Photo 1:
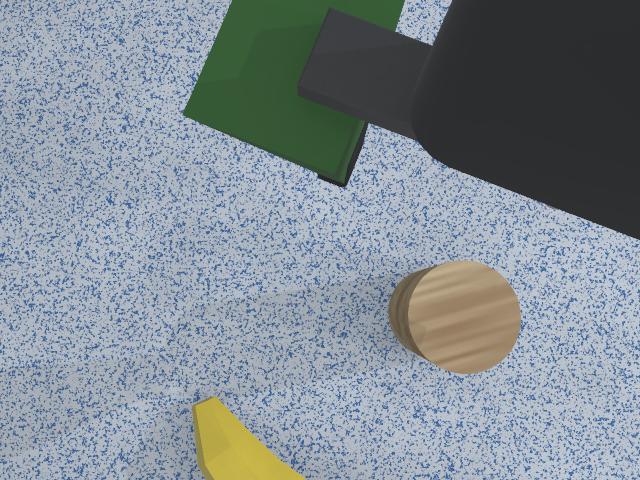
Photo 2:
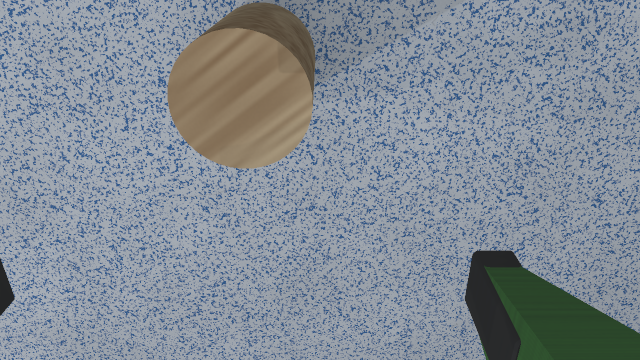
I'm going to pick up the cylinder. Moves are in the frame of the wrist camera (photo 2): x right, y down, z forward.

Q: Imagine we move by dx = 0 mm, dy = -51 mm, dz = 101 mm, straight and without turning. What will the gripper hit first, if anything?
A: The table

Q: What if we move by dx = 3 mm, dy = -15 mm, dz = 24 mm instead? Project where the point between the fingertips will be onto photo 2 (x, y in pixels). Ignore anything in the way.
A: (262, 204)

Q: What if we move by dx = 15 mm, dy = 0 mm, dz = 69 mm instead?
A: (309, 238)

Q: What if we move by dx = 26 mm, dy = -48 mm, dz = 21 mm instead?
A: (344, 84)

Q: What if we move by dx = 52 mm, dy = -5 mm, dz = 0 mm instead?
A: (461, 255)
